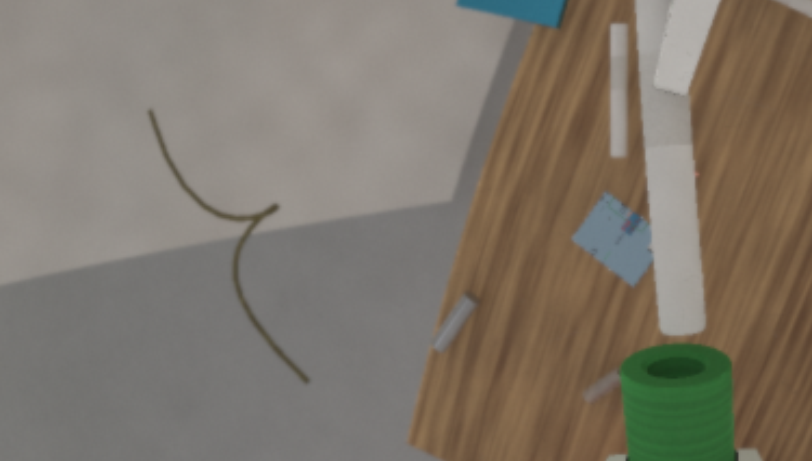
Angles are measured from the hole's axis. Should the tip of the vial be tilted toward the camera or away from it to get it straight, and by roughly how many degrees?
Away from the camera, 10°
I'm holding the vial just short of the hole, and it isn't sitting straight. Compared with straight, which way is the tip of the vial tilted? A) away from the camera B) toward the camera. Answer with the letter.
B
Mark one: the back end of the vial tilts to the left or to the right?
left
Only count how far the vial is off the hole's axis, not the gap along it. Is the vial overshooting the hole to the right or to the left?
right
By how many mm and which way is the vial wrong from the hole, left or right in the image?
2 mm right
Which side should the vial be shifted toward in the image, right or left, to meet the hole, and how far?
Left, 2 mm
